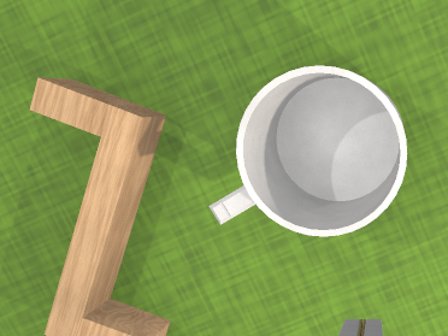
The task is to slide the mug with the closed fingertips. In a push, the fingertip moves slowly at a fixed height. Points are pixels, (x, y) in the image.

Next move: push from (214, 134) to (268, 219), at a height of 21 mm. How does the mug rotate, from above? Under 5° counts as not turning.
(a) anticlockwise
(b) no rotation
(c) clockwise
a
